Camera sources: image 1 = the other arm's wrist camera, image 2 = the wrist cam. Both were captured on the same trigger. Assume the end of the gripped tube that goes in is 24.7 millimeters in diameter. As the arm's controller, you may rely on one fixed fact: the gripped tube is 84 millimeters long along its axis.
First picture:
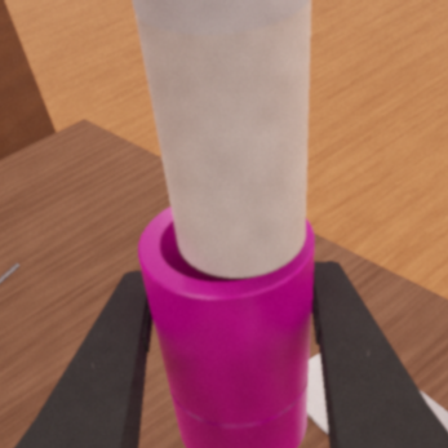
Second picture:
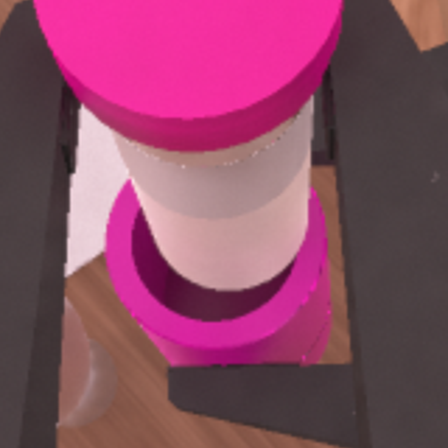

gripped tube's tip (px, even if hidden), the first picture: (241, 238)
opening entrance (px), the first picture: (225, 238)
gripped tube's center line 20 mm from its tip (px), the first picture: (233, 141)
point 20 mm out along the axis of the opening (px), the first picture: (216, 142)
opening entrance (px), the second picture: (214, 239)
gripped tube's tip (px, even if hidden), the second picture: (229, 215)
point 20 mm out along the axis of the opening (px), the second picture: (200, 202)
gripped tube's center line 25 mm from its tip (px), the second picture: (221, 166)
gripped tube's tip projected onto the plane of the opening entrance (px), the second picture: (230, 218)
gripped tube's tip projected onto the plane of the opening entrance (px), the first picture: (242, 246)

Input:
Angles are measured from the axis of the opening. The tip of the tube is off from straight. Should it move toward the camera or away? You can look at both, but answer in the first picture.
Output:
toward

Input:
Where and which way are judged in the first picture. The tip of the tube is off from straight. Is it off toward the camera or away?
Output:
away

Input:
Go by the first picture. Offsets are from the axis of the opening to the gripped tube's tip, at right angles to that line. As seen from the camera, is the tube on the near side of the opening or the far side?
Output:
near

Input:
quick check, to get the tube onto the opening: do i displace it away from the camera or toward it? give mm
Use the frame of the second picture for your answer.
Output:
toward the camera, 2 mm

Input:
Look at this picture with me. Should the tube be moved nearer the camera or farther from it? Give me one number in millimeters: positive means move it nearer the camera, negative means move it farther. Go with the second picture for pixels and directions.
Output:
+2 mm
